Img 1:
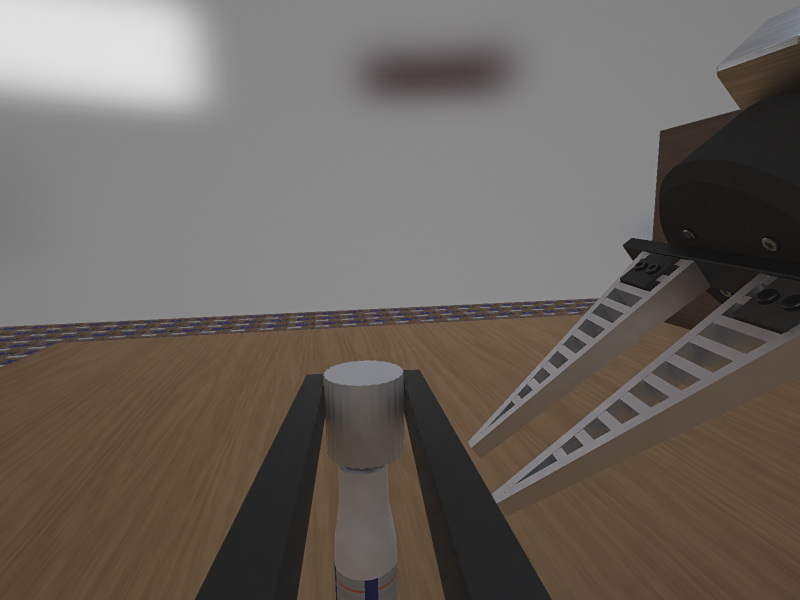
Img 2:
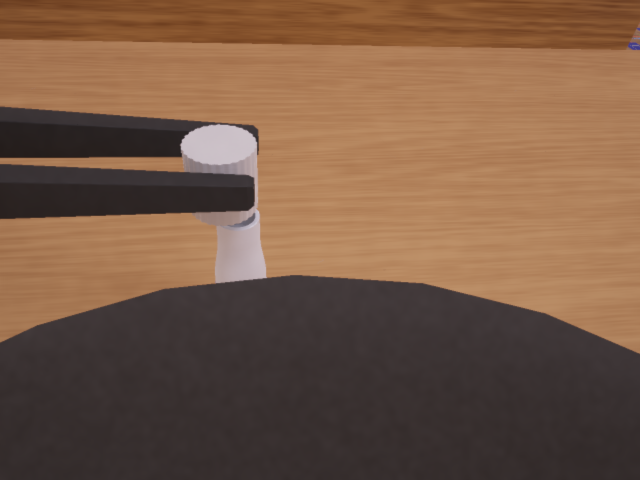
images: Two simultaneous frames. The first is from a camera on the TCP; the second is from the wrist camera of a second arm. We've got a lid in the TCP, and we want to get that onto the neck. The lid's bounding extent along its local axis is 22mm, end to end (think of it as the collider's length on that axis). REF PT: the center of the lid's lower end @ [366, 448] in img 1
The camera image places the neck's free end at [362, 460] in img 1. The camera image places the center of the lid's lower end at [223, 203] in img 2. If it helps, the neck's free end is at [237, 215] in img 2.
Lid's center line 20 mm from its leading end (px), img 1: [363, 380]
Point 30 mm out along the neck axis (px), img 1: [359, 361]
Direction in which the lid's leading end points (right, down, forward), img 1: [0.02, 0.99, 0.17]
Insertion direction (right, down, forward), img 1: [0.02, 0.99, 0.17]
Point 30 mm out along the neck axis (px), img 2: [233, 136]
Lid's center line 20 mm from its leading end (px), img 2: [219, 150]
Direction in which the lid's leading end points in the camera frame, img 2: [-0.06, 0.73, 0.68]
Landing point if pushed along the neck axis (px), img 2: [224, 217]
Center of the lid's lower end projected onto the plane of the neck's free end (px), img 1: [366, 467]
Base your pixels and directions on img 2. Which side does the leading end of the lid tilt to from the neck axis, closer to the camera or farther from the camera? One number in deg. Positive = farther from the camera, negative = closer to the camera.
0
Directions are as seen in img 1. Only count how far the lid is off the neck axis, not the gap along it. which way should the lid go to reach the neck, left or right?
left
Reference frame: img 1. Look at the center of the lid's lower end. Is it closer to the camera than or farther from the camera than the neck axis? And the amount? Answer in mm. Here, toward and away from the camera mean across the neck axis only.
Closer, 4.1 mm
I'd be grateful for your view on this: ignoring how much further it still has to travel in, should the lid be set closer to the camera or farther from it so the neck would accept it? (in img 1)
farther
